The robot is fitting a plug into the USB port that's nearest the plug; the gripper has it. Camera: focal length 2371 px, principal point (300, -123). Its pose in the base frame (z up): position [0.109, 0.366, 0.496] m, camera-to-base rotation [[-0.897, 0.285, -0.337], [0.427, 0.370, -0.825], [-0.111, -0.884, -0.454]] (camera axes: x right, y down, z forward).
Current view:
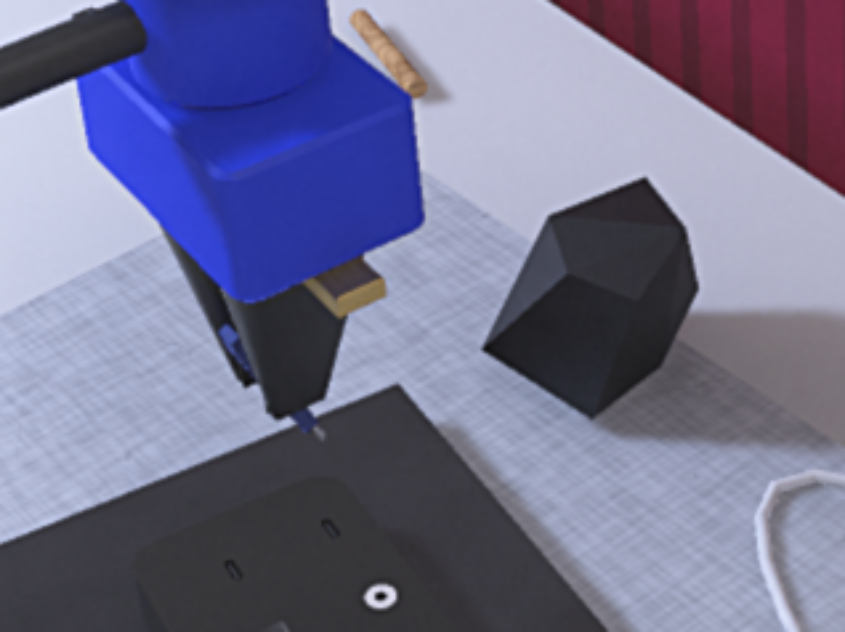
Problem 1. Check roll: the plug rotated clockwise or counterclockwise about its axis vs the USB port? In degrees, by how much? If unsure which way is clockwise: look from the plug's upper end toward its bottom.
Unclear from this view: somewhere between 15 deg clockwise and 15 deg counterclockwise. A closer look or another angle would help.
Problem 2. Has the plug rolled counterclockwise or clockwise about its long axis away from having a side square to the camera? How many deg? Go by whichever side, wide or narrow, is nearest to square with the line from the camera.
Can't tell exactly from this view: probably between 13 deg clockwise and 18 deg counterclockwise. I'd look again from closer, or from another side.
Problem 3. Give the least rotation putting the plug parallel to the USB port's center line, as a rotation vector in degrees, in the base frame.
[1, -26, 0]
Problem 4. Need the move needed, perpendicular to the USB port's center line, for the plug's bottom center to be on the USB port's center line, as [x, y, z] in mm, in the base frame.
[0.0, 1.0, 0.0]
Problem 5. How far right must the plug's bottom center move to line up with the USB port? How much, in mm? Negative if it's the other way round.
0.4
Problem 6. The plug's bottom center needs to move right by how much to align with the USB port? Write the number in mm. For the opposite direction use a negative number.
0.4
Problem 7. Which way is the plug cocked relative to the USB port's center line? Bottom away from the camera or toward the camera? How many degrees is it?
Away, 10 deg
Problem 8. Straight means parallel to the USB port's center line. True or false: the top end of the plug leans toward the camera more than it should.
True
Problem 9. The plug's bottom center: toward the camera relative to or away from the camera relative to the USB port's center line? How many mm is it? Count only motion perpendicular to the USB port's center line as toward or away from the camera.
Away, 1.0 mm
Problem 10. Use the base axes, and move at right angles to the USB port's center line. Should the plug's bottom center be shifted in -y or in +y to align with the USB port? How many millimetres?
+y, 1.0 mm
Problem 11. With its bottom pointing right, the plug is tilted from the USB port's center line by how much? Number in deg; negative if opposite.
24
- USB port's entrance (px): (330, 528)
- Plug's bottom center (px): (316, 432)
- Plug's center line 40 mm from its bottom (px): (243, 351)
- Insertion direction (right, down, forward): [0.11, 0.88, 0.45]
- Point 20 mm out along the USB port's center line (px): (323, 473)
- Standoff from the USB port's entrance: 34.1 mm
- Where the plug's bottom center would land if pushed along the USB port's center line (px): (329, 526)
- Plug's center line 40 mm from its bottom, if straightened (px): (300, 315)
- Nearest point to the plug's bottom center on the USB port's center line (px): (317, 434)
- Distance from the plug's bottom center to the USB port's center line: 1.0 mm
